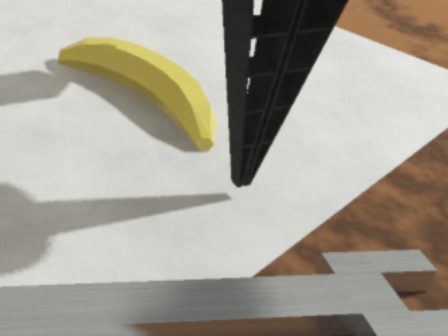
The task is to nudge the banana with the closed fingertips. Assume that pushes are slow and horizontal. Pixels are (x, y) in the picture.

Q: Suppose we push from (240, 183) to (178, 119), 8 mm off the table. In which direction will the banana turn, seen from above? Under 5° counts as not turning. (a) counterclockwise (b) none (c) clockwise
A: b
